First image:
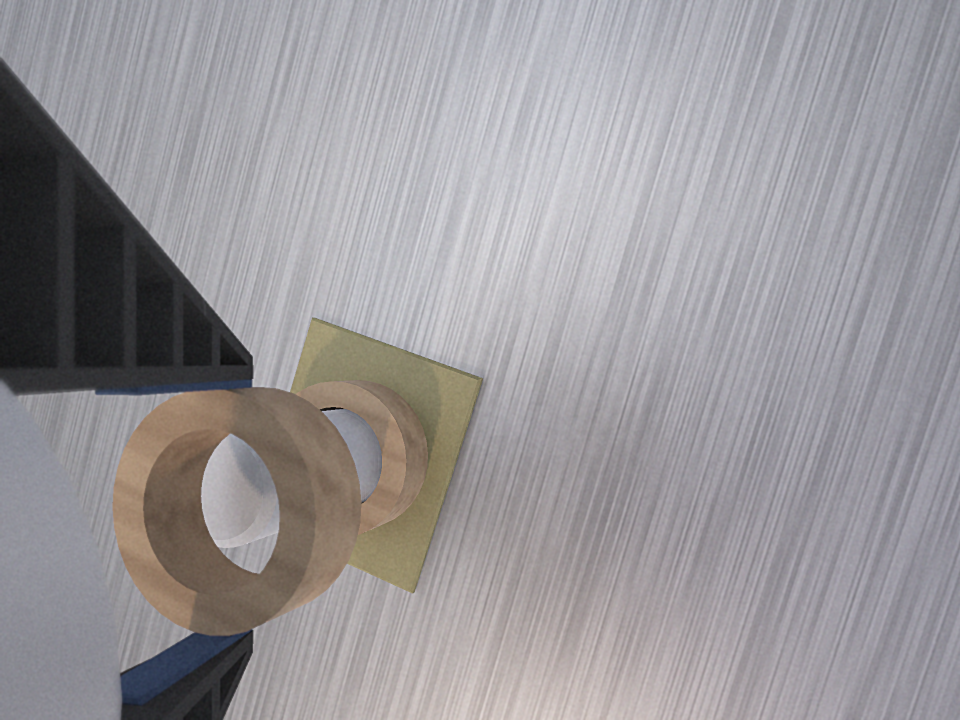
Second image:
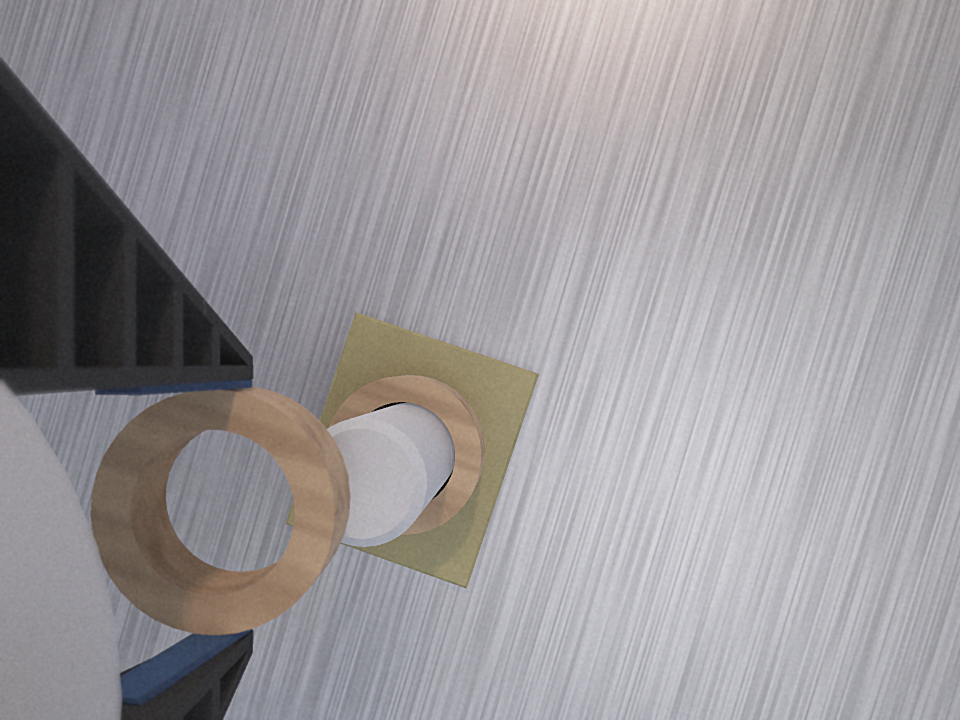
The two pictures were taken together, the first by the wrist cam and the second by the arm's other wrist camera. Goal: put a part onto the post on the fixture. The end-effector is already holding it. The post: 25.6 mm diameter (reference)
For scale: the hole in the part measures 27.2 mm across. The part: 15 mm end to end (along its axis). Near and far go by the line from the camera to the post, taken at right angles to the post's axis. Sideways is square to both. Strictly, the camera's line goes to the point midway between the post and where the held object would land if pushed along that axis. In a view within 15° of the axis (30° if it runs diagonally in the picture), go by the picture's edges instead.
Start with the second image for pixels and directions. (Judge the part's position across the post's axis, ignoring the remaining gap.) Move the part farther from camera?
No

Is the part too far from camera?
Yes

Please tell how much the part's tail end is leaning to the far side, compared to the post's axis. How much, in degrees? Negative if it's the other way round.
-2.0

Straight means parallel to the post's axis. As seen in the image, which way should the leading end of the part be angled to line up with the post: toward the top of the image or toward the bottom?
bottom

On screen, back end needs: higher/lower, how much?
Higher, 1.8°

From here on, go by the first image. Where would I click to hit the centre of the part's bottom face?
(262, 498)

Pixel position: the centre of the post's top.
(217, 486)

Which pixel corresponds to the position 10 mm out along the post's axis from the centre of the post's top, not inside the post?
(185, 494)

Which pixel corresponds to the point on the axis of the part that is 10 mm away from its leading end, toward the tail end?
(228, 507)

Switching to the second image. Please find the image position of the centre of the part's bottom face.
(240, 496)

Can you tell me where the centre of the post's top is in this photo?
(360, 483)

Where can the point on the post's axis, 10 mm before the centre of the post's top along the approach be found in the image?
(349, 491)

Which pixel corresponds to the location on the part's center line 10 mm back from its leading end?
(222, 506)

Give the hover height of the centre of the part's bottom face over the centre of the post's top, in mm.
13.8

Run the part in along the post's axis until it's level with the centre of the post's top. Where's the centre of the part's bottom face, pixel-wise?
(264, 485)

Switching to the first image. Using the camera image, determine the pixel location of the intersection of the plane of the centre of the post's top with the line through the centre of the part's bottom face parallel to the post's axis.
(301, 488)

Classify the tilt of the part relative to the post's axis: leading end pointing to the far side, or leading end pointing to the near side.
near side

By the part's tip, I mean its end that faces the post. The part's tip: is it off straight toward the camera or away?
Toward, by 2.3°.
